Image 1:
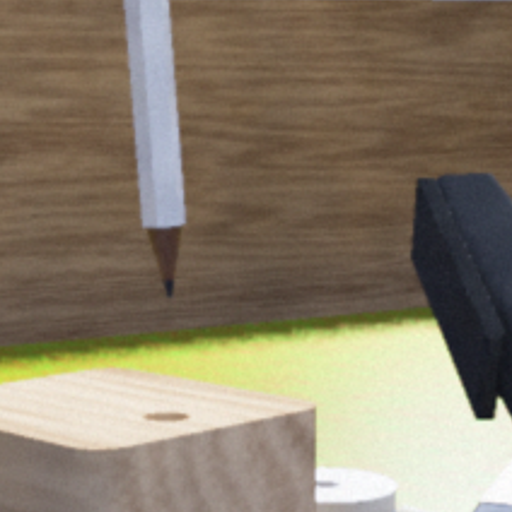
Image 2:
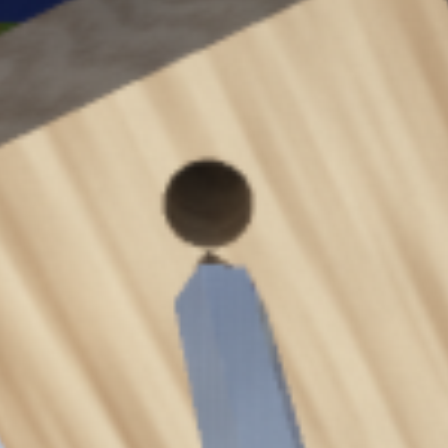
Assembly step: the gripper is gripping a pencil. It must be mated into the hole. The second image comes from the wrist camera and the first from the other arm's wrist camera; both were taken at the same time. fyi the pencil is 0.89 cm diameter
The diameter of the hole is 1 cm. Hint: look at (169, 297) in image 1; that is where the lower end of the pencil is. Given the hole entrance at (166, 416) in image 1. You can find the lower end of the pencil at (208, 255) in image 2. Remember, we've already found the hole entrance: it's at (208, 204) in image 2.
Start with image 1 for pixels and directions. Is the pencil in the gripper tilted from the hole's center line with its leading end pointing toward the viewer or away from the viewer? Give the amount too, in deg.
Away, 1 degree
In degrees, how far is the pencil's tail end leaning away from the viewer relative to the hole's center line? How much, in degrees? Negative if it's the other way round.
-1
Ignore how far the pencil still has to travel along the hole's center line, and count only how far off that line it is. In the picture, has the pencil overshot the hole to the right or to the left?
It has overshot to the right.
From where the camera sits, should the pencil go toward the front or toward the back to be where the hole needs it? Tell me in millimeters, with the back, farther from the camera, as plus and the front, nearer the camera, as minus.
+3 mm
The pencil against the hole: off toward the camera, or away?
toward the camera
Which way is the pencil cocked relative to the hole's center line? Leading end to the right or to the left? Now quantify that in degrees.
Right, 4 degrees
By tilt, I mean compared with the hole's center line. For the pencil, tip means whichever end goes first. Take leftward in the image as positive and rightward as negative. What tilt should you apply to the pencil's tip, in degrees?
4°
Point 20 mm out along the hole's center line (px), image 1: (165, 321)
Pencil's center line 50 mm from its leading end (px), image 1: (150, 50)
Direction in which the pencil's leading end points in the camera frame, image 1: [0.08, 0.99, 0.14]
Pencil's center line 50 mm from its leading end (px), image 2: (252, 442)
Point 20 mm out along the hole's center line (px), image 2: (209, 263)
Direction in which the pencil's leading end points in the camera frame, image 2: [-0.11, -0.52, 0.85]
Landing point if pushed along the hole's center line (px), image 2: (206, 179)
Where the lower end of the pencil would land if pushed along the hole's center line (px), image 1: (171, 419)
